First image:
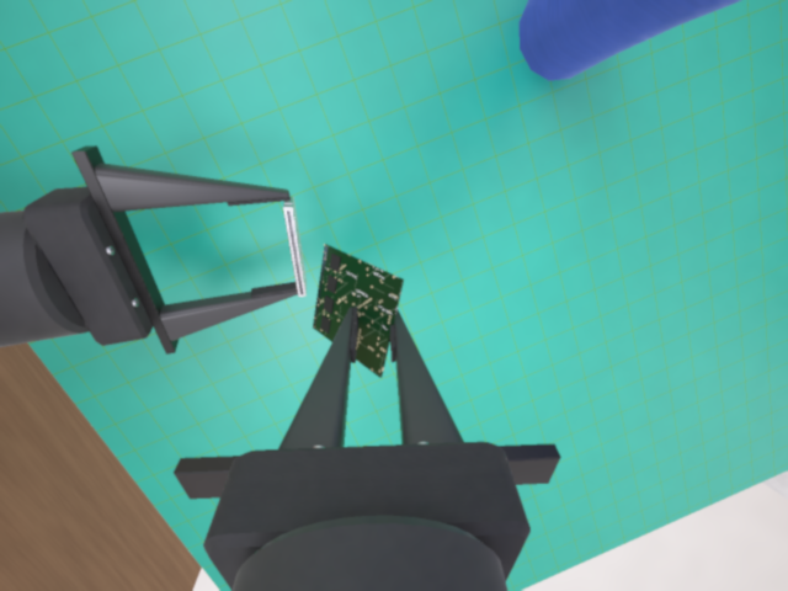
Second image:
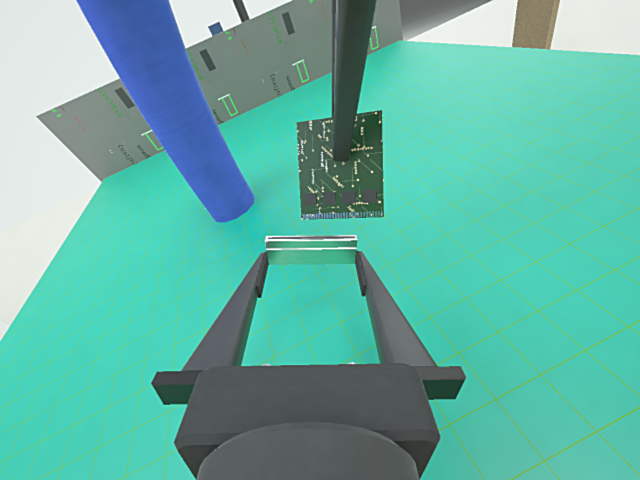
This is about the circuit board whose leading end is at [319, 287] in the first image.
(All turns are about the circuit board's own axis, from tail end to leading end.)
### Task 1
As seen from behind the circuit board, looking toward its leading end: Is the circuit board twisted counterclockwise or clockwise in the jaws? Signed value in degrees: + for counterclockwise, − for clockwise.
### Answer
-16
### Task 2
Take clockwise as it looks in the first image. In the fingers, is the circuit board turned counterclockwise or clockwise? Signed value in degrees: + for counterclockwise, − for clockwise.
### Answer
-16
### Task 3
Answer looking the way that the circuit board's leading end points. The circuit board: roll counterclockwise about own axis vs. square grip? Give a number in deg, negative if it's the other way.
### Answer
-16
